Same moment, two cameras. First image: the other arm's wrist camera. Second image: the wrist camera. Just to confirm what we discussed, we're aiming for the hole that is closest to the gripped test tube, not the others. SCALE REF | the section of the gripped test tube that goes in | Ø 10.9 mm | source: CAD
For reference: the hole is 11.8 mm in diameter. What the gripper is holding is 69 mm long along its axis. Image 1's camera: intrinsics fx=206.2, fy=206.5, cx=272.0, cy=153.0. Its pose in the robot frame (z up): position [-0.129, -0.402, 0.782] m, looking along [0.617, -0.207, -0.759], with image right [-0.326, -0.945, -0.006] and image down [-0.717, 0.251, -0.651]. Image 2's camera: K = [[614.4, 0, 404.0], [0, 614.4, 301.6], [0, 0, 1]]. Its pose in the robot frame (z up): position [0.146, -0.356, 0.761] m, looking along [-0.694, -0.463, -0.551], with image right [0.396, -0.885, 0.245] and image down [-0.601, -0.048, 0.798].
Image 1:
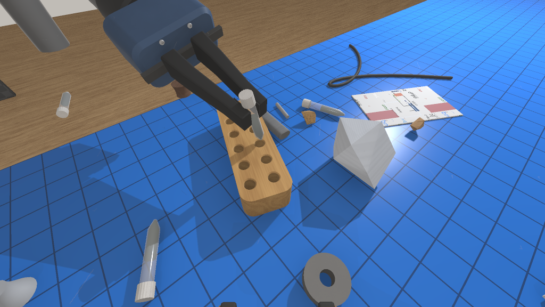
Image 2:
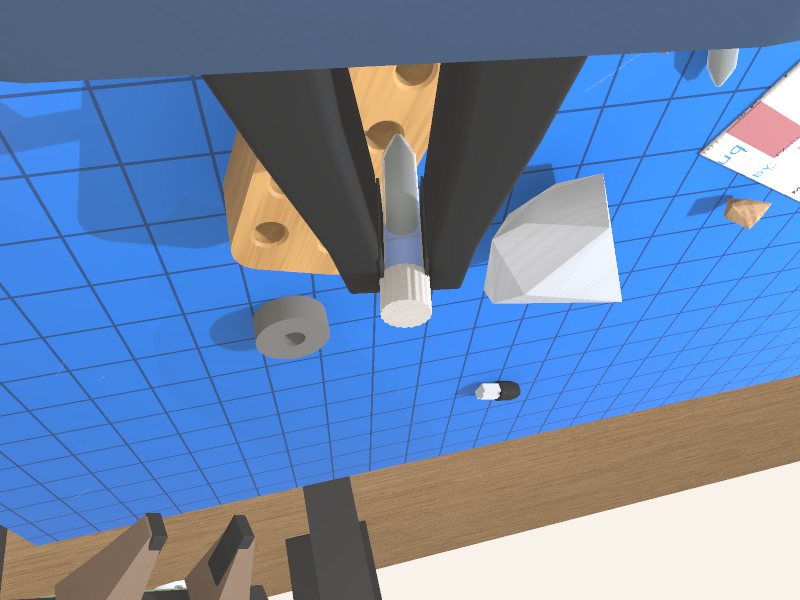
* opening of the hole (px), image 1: (259, 142)
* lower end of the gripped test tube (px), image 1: (261, 139)
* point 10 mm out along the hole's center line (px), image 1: (258, 136)
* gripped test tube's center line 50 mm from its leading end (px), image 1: (250, 109)
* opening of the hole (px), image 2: (383, 137)
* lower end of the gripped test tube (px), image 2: (397, 136)
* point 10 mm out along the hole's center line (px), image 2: (390, 158)
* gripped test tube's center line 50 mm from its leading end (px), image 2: (403, 256)
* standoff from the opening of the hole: 2.4 mm
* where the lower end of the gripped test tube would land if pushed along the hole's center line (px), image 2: (396, 132)
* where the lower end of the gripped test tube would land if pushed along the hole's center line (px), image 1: (261, 140)

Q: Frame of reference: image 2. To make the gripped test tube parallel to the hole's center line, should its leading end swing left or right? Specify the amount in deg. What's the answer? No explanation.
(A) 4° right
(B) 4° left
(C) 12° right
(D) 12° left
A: D
